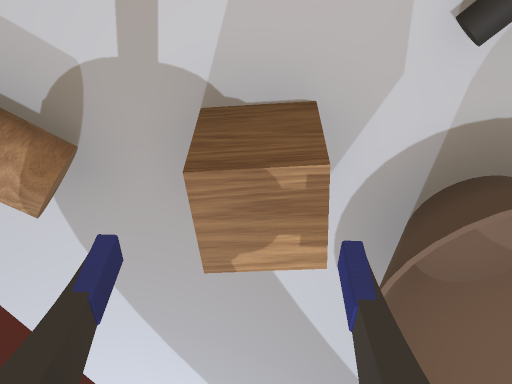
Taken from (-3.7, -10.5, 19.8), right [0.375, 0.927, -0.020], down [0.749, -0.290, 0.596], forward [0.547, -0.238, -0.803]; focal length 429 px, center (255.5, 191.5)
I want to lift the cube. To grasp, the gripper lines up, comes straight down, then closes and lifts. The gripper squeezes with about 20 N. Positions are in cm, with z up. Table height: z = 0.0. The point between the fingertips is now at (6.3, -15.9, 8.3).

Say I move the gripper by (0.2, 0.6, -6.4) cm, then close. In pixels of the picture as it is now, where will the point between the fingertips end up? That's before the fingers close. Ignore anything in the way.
(251, 158)

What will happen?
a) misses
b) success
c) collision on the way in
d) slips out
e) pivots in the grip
b

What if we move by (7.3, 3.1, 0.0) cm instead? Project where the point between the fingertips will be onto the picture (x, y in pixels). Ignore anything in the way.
(359, 342)

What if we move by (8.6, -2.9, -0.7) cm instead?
(247, 369)

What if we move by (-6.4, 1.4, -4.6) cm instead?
(202, 36)

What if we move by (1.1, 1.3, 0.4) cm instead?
(273, 270)
